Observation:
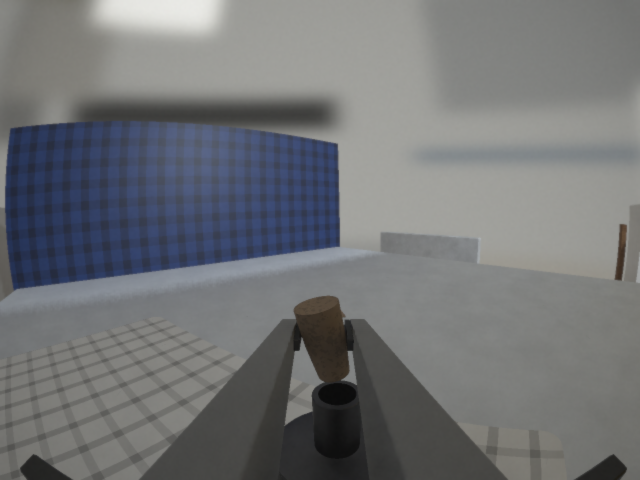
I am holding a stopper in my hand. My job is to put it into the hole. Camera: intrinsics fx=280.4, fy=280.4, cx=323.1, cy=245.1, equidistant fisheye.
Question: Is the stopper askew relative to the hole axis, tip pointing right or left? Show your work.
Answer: Tip at (333, 372)
30 mm back along its center line: (317, 312)
If it were straight, that would be at (333, 309)
The difference has a component of 15.3 px left
At about 2.51 px/mm, that's 15.3 / 2.51 = 6.1 mm
Its back end leans asin(6.1 / 30) = 12° that way, so its tip points right
=> right

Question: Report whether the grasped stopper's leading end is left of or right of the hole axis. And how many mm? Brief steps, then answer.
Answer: Tip at (333, 372), hole at (337, 393)
Gap along the axis ≈ 12.1 mm
Pushed straight in, it lands at (334, 394)
Its miss has a component of 3.3 px left
Scale that way ≈ 2.2 px/mm
Offset = 3.3 / 2.2 = 1.5 mm
=> left, 1.5 mm

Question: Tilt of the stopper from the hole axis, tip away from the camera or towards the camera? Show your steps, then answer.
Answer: Tip at (333, 372)
30 mm back along its center line: (317, 312)
If it were straight, that would be at (333, 309)
The difference has a component of 1.0 px towards the camera
At about 0.87 px/mm, that's 1.0 / 0.87 = 1.1 mm
Its back end leans asin(1.1 / 30) = 2° that way, so its tip points away from the camera
=> away
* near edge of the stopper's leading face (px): (334, 382)
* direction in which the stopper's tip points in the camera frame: [0.23, 0.96, 0.15]
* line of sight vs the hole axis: 53 deg
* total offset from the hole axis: 1.5 mm
